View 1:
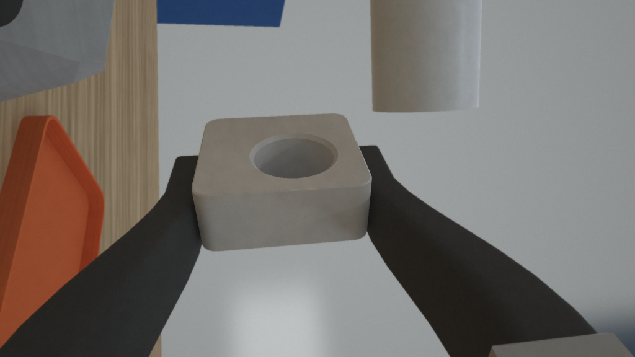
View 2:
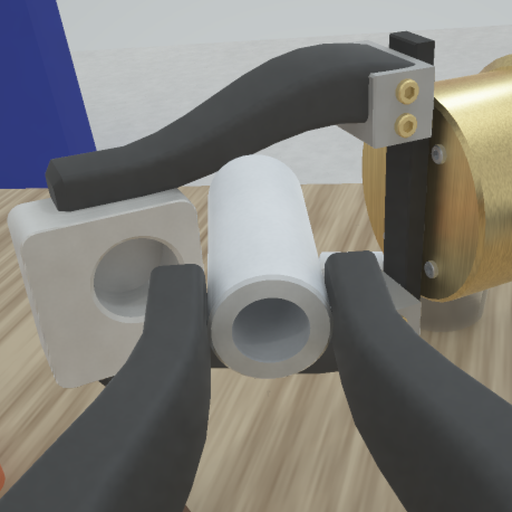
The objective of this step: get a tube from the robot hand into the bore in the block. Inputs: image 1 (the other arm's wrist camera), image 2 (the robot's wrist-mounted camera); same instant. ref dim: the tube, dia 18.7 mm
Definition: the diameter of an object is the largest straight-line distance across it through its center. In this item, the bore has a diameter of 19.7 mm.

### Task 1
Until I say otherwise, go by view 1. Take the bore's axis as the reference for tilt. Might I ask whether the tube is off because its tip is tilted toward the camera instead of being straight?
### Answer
Yes
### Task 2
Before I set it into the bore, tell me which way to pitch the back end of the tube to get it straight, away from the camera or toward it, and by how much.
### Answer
Toward the camera by 21°
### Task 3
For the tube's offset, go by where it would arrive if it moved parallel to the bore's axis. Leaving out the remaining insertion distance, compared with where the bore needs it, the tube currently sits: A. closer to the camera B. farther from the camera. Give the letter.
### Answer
A
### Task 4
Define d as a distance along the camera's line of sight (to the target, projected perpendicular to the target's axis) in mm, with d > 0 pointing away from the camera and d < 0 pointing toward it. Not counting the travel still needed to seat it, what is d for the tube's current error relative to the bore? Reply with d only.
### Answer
-15.8
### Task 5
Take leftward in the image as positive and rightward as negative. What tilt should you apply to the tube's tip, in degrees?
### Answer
5°
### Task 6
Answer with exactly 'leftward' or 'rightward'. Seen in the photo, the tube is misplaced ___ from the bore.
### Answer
rightward
